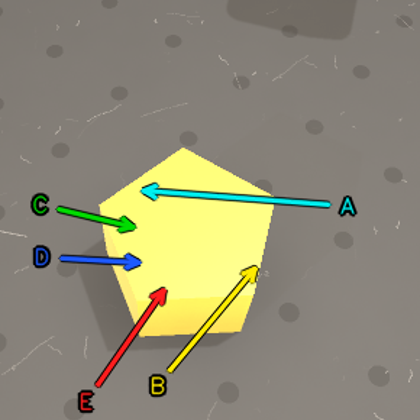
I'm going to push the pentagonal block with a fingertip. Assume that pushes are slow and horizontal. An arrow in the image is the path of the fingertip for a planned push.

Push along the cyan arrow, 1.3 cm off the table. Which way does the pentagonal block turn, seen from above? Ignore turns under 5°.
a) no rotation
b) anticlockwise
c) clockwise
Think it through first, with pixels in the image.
The push goes from [328, 204] to [143, 190].
In the image, it goes mostly left.
The center of mass is at [187, 250]. Projected to the push's height, it's at [186, 257].
The push's line passes above the center of mass.
Pushing left, above the center of mass, turns it counterclockwise.
Answer: b
